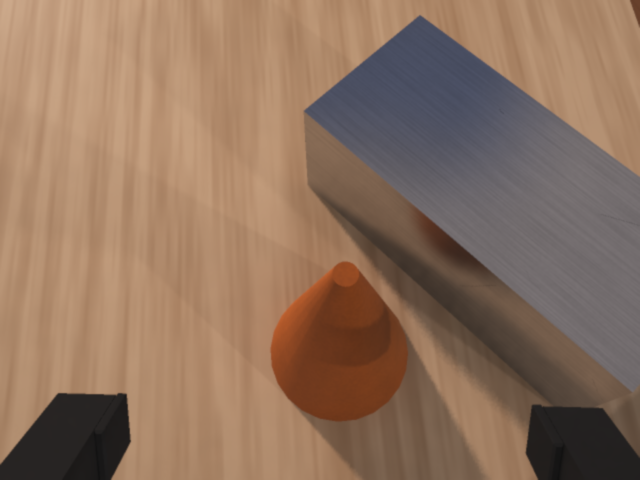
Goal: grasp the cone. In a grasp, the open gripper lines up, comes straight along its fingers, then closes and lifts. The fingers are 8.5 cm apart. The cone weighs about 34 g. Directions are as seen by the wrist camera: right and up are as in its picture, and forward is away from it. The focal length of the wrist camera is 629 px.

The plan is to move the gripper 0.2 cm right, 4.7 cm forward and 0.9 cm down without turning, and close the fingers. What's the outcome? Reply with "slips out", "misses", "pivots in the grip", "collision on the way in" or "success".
slips out

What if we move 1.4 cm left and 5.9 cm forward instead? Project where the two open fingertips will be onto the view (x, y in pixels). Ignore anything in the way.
[142, 363] and [418, 370]
